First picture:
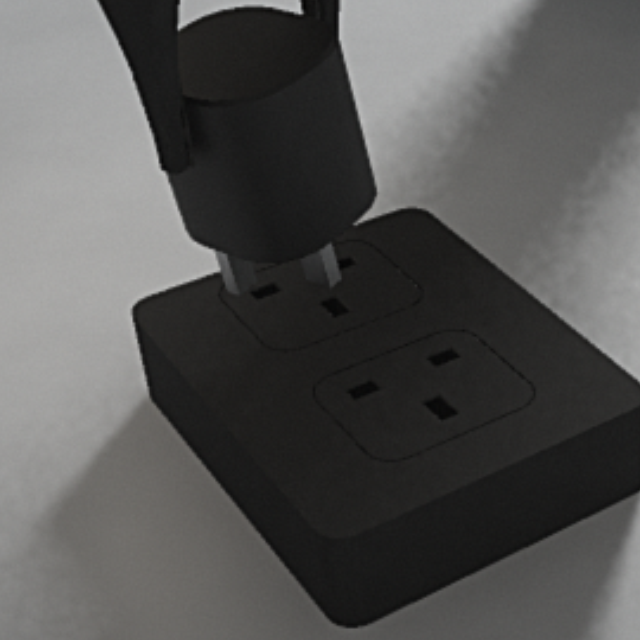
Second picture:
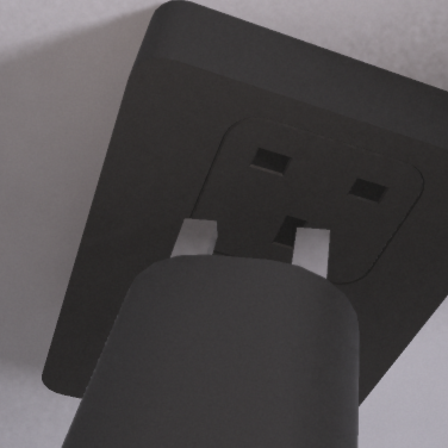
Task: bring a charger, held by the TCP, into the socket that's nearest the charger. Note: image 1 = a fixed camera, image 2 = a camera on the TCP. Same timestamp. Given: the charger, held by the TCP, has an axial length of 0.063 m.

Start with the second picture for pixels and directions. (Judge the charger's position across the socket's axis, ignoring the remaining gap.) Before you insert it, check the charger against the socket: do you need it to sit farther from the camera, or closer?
Closer
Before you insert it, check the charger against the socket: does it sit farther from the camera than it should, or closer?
Farther
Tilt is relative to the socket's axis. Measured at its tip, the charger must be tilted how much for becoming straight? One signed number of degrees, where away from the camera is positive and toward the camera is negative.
-3°
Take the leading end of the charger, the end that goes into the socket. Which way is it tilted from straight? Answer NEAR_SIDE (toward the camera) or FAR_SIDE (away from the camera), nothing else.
FAR_SIDE
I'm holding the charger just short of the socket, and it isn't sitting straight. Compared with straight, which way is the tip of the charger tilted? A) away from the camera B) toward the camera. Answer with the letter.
A
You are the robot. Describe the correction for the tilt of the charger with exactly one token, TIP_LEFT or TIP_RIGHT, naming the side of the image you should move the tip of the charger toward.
TIP_LEFT
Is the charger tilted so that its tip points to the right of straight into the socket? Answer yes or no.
yes
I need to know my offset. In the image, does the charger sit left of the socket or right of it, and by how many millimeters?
Left of it, 9.5 mm
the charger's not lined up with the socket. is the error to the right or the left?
to the left
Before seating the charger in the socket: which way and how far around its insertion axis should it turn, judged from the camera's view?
clockwise 21°
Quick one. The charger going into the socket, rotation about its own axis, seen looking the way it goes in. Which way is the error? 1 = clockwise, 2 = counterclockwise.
2
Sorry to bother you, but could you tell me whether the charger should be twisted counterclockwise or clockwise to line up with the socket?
Clockwise
